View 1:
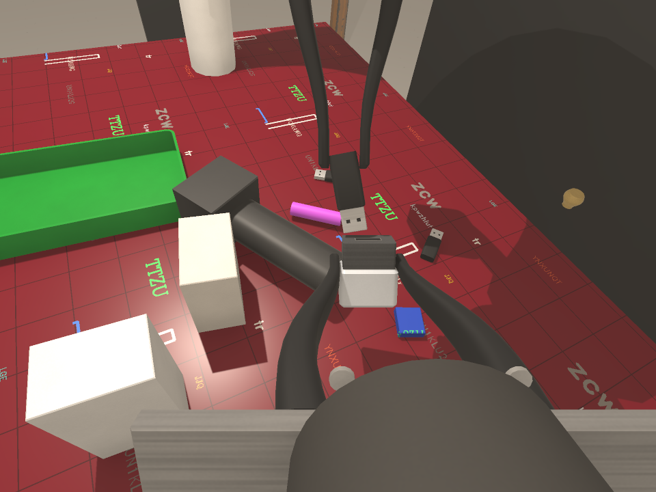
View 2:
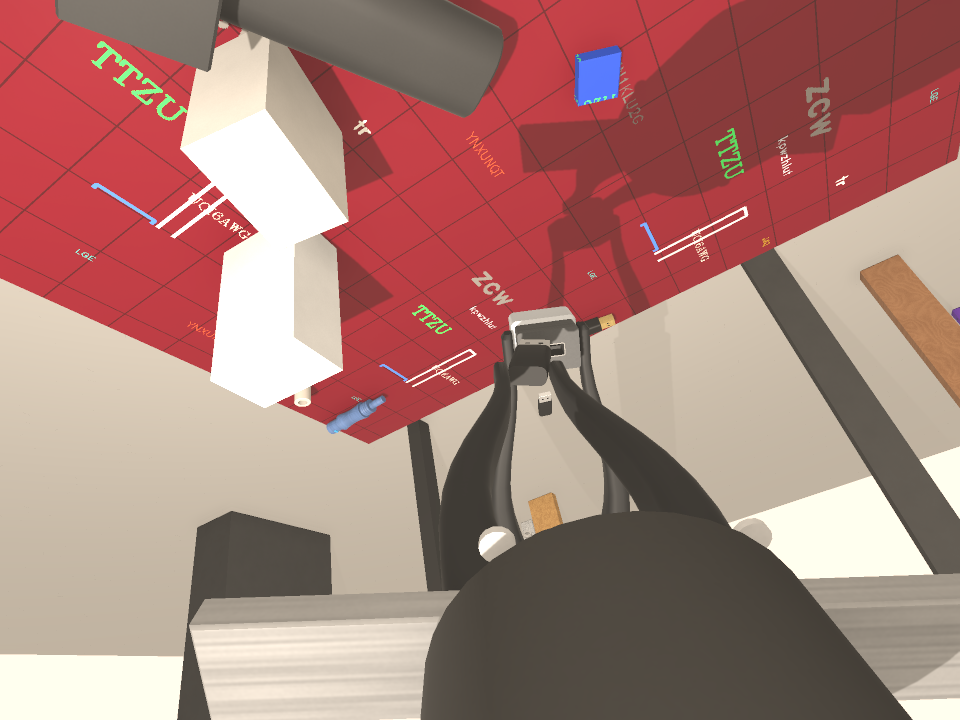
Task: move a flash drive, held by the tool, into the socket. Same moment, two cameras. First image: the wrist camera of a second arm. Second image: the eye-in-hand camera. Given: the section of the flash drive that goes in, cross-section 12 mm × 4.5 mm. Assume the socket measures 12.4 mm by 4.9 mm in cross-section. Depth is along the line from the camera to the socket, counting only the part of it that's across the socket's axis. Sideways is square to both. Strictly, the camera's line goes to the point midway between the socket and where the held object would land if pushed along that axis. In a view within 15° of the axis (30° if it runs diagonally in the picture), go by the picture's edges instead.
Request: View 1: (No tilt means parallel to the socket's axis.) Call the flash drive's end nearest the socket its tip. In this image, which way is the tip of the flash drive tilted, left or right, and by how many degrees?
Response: Right, 11 degrees
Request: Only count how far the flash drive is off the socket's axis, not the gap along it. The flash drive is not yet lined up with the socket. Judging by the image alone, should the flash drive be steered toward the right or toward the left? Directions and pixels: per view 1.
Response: Toward the right
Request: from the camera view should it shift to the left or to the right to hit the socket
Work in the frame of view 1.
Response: to the right
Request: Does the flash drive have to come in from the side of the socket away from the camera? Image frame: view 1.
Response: Yes
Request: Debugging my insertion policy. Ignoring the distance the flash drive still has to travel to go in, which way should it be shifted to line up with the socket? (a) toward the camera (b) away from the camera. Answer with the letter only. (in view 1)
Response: a
